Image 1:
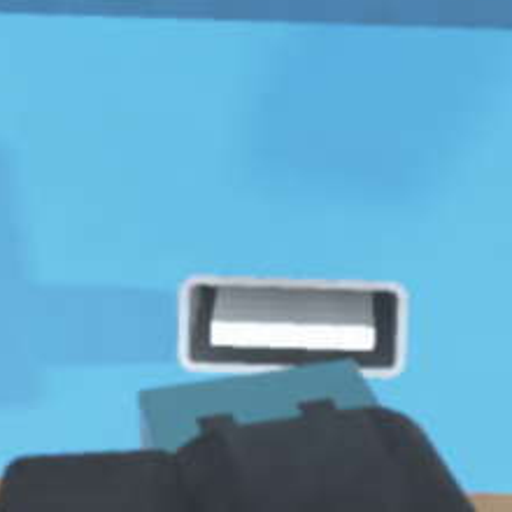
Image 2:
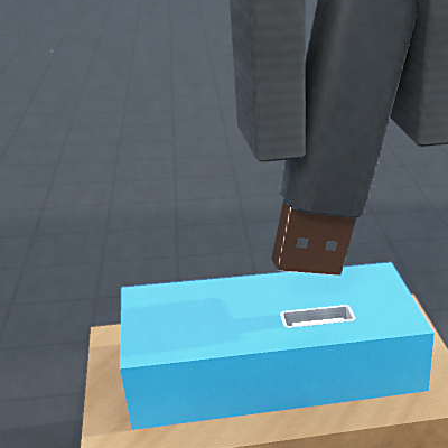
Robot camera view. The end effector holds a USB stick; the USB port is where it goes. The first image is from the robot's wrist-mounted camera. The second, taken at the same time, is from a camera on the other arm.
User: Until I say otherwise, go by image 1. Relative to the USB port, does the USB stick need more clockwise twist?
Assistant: Yes.
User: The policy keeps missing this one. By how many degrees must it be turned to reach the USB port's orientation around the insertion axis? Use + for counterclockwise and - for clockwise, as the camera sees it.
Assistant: -5°
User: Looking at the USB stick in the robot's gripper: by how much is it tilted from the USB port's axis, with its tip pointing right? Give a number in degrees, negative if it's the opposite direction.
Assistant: -13
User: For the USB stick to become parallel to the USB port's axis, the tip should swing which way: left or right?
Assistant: Right
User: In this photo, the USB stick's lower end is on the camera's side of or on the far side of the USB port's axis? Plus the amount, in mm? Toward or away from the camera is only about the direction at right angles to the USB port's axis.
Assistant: Far side, 0.9 mm
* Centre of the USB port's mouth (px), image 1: (292, 326)
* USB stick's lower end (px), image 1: (248, 411)
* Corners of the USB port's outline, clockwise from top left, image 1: (188, 283), (399, 290), (395, 369), (187, 362)
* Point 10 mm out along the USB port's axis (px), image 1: (289, 394)
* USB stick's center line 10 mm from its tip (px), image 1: (287, 493)
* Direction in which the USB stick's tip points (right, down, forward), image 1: [-0.23, -0.15, 0.96]
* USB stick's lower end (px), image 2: (306, 268)
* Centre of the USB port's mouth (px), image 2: (317, 316)
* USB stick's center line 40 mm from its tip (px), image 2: (362, 28)
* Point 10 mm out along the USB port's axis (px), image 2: (317, 268)
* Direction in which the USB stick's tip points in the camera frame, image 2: [-0.25, 0.82, 0.51]
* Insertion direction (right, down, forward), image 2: [-0.02, 0.82, 0.57]
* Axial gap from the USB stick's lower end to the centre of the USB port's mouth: 10.6 mm
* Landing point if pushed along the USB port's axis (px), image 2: (307, 319)
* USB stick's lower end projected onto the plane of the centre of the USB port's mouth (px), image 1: (256, 338)
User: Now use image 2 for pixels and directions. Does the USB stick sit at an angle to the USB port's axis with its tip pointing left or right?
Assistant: Left
